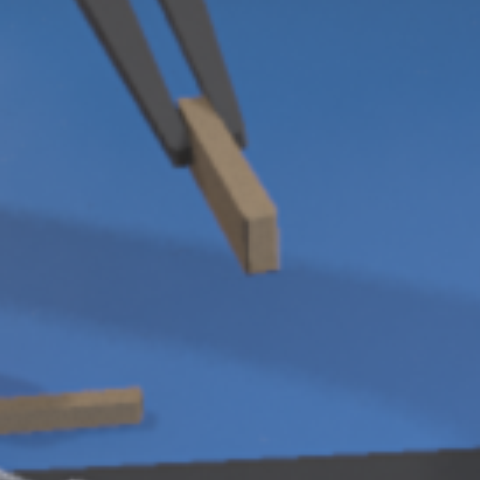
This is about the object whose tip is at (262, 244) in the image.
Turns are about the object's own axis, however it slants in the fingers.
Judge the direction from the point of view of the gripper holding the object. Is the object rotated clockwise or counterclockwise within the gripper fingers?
counterclockwise
